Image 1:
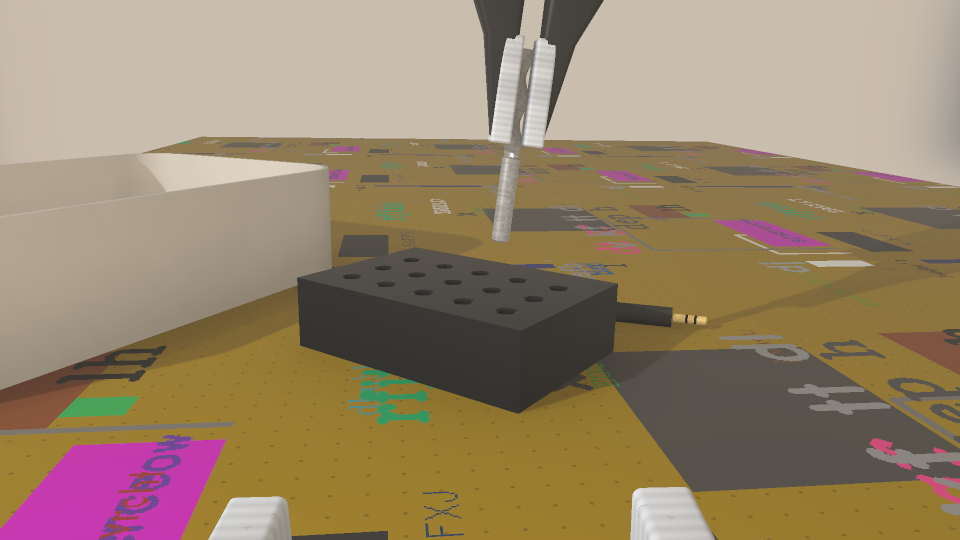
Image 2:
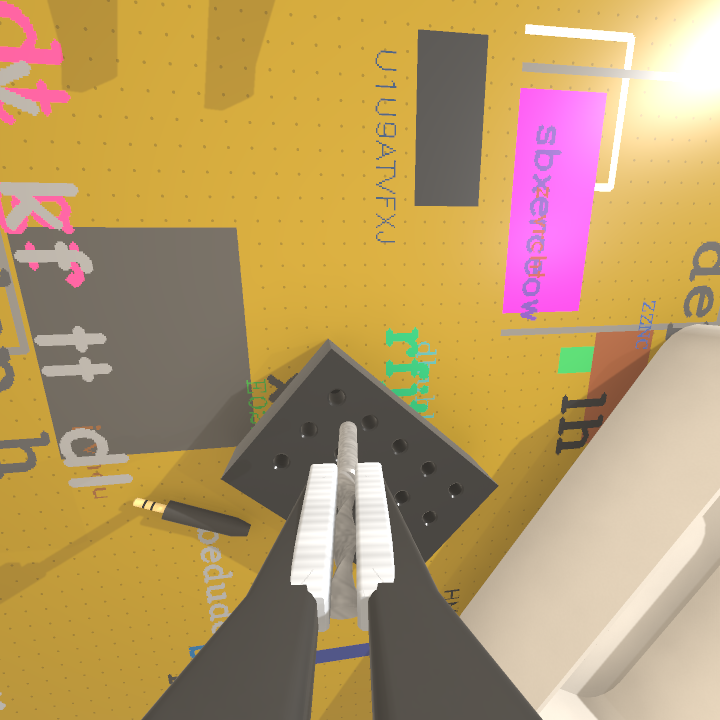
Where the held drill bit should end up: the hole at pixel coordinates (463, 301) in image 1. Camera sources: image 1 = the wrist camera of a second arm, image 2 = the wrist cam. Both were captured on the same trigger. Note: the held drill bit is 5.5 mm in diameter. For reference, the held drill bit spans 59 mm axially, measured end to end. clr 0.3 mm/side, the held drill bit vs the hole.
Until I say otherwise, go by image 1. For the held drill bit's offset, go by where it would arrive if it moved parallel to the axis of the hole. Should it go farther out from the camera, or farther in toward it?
Farther out from the camera, 6.7 mm.
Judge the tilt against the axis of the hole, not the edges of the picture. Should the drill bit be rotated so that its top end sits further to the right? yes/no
no
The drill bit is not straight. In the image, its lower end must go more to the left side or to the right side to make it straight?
right
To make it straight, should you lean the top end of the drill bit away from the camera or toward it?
toward
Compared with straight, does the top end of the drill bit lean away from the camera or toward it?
away
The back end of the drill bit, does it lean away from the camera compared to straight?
Yes
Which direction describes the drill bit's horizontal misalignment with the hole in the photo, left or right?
Right
